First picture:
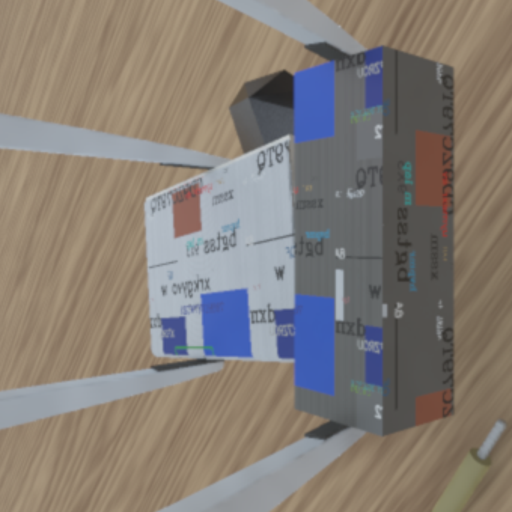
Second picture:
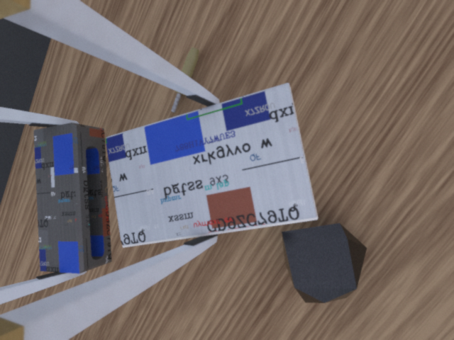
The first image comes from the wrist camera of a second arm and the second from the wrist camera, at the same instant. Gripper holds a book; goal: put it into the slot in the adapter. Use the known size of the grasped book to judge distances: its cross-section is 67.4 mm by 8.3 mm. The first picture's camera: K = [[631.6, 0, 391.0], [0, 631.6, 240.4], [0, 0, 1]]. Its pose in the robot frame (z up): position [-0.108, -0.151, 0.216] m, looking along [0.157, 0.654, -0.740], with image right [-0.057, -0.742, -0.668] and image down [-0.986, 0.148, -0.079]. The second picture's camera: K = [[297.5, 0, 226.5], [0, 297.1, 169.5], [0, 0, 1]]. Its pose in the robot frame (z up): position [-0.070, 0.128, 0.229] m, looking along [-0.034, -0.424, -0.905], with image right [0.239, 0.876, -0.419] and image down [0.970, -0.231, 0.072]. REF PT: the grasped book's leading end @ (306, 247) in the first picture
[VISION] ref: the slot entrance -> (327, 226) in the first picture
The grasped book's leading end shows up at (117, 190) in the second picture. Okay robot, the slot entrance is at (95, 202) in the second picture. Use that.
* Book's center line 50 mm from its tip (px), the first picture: (225, 263)
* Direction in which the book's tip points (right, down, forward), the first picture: [0.67, -0.12, -0.74]
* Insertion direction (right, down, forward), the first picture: [0.71, 0.00, -0.71]
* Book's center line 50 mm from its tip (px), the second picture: (190, 174)
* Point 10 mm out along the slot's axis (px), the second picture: (107, 201)
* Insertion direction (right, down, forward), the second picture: [-0.92, 0.08, 0.38]
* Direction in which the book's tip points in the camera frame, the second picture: [-0.92, 0.20, 0.32]
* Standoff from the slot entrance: 15 mm
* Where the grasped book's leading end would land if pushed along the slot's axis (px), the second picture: (99, 192)
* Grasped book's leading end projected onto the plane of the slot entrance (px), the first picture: (337, 247)
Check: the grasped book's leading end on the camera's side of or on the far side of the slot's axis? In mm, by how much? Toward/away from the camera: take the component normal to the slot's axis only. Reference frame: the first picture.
Far side, 4 mm
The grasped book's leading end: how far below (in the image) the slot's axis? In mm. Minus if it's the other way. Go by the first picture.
6
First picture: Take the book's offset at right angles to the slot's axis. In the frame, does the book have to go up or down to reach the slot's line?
It has to go up in the frame.
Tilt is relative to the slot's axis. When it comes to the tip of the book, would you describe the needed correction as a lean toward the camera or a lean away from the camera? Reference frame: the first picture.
Away
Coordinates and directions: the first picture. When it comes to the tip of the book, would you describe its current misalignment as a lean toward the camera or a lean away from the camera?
Toward
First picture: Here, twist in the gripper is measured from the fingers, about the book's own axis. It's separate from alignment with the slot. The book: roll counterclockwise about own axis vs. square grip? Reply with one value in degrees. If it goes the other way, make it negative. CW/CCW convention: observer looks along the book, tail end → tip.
-0.6
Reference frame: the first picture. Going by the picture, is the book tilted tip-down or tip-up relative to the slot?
tip-up
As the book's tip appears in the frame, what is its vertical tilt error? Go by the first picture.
Tip tilted up
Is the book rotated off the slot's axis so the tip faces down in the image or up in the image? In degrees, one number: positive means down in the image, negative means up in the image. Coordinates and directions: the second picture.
6.9
